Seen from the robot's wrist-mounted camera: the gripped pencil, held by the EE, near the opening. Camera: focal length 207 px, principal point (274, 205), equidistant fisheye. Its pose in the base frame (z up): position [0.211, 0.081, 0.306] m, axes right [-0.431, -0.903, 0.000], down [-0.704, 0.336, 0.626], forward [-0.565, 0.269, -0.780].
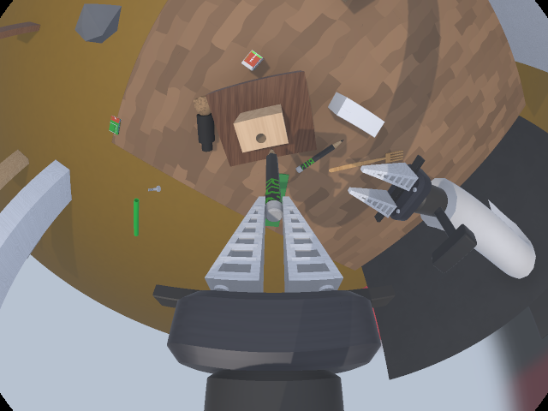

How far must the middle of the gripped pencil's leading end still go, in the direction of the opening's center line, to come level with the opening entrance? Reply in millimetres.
Can't tell exactly at this size: roughly 17 to 41 mm. A closer look would help.
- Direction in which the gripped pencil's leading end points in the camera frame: [-0.02, -0.63, 0.77]
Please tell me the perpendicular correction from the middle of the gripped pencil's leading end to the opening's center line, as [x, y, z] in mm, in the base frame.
[3.4, 11.5, 0.0]
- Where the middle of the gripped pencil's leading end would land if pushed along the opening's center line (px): (272, 136)
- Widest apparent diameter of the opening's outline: 10 px
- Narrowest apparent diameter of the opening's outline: 10 px
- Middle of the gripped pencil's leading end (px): (271, 148)
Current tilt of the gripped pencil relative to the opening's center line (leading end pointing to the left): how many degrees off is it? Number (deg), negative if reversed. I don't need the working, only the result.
1
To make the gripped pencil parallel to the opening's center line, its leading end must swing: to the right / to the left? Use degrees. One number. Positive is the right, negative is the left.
1
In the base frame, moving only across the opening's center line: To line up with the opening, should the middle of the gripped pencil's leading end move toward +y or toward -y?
+y
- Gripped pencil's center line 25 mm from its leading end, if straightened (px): (271, 160)
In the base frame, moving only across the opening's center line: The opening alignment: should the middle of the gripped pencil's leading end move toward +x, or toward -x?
+x
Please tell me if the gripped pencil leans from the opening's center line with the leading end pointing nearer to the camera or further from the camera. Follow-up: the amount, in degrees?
0°
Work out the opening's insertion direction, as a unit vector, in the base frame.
[0.00, 0.00, -1.00]
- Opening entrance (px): (261, 138)
